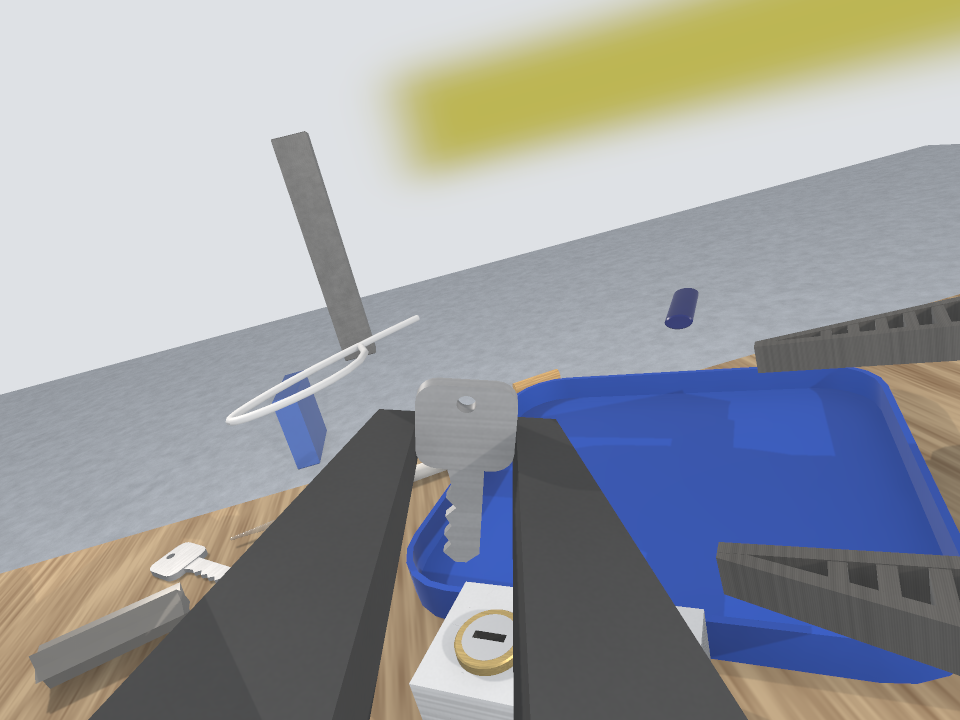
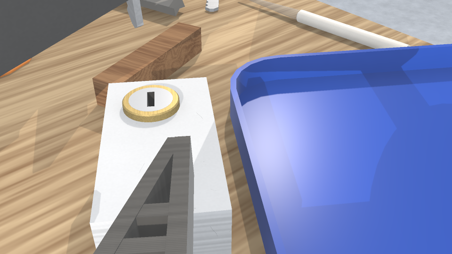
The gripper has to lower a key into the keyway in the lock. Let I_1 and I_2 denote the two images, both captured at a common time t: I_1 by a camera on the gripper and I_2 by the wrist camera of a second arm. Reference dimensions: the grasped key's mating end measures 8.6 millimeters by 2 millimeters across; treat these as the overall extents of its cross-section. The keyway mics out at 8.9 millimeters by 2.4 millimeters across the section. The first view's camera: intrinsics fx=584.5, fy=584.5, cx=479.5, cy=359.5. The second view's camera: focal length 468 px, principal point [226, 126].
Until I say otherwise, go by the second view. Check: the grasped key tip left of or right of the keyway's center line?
left

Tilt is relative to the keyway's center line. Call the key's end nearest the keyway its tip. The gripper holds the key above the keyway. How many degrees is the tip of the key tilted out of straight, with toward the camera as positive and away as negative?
-18°

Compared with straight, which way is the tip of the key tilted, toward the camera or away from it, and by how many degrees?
Away from the camera, 18°

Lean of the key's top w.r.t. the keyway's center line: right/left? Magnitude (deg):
left, 3°

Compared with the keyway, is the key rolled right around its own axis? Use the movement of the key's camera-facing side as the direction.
yes

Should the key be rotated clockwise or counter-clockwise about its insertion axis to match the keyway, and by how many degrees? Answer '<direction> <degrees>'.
clockwise 20
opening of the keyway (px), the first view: [489, 636]
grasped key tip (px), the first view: [461, 558]
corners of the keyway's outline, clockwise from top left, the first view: [475, 630], [506, 635], [503, 642], [471, 637]
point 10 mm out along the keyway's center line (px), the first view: [480, 606]
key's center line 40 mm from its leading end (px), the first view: [466, 419]
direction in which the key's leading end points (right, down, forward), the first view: [-0.04, 0.88, 0.48]
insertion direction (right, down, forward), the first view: [0.23, 0.91, 0.34]
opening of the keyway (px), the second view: [150, 99]
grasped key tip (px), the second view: [136, 24]
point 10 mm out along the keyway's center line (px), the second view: [147, 72]
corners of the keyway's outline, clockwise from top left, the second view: [147, 92], [154, 91], [154, 106], [147, 106]
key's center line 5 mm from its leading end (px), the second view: [134, 11]
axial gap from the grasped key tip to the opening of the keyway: 26.4 mm
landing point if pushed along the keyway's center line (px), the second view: [145, 99]
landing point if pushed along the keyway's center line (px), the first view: [486, 641]
